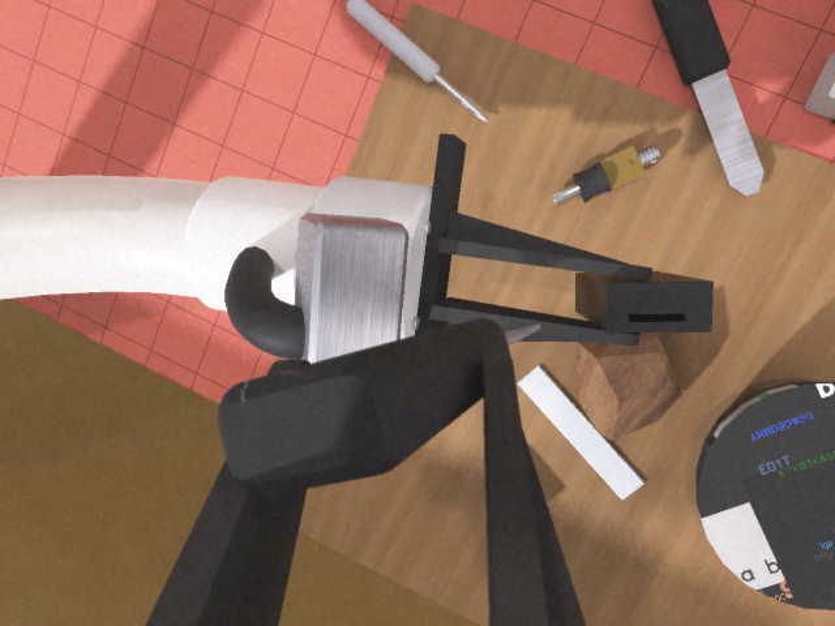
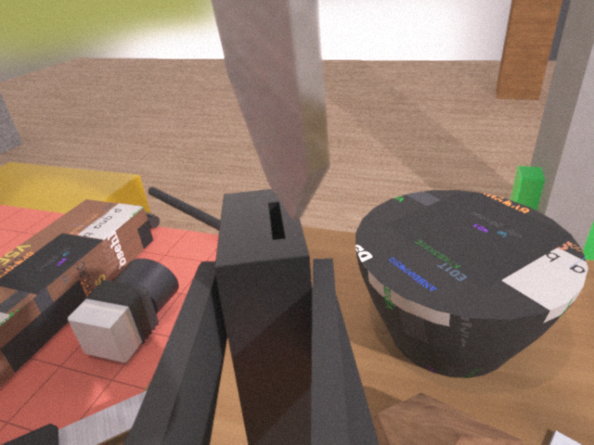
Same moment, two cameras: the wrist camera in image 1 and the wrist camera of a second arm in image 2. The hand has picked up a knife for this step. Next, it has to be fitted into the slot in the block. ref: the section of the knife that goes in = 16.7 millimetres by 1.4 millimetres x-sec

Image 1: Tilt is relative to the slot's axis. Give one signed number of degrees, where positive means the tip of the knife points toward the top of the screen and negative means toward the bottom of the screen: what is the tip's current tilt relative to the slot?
-3.3

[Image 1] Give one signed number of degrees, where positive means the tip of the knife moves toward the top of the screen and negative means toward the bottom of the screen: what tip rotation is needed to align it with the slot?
3.3

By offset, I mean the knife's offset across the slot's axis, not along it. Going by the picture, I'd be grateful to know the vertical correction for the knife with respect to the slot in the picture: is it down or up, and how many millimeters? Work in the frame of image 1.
Up, 1.0 mm

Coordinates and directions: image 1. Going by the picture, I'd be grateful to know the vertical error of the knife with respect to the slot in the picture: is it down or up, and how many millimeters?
Down, 1.0 mm
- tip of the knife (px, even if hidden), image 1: (516, 330)

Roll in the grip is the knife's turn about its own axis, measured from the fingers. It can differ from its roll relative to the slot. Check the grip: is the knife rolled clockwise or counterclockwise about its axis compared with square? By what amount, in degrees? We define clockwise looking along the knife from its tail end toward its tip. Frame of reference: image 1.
15.1 deg counterclockwise
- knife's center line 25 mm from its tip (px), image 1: (497, 339)
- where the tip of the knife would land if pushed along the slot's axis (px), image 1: (511, 319)

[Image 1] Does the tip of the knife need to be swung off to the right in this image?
No.
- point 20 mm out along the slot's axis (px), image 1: (678, 326)
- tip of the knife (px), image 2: (283, 199)
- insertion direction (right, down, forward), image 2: [0.07, 0.90, 0.44]

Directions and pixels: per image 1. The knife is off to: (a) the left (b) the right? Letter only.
a

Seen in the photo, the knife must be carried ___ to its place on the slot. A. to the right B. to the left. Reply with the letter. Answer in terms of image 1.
A
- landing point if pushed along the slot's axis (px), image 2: (303, 403)
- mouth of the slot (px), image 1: (657, 317)
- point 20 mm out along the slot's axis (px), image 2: (265, 122)
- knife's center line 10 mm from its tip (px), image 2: (264, 85)

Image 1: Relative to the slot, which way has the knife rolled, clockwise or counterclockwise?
counterclockwise
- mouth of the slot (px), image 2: (276, 219)
